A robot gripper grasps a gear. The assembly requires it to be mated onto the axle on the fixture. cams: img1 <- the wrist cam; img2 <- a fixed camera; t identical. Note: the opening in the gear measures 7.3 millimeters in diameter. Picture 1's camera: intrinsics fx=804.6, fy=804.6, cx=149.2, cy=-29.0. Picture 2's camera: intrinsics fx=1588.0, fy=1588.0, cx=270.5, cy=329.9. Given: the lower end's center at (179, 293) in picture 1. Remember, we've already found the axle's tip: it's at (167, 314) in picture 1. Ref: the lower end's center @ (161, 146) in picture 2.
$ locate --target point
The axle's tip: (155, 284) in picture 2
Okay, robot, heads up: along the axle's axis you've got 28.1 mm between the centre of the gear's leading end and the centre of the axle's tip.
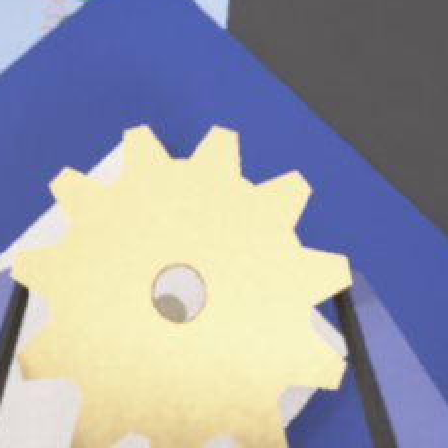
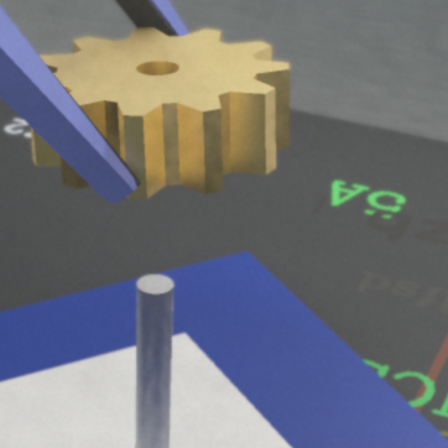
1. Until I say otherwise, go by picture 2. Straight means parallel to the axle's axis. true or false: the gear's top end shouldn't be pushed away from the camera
true
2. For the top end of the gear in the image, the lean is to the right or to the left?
left
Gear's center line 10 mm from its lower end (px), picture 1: (179, 293)
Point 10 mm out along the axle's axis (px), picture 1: (170, 309)
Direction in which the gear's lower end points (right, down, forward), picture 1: [0.03, 0.38, 0.92]
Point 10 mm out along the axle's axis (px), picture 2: (156, 236)
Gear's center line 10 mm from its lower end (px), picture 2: (158, 90)
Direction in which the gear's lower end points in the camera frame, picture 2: [0.01, 0.88, 0.48]
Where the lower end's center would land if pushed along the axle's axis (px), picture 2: (158, 285)
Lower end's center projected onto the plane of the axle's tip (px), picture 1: (169, 309)
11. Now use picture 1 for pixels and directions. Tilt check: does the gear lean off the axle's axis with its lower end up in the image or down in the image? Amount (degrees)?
5° up
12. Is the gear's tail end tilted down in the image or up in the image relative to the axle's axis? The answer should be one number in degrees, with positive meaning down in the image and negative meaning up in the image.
5
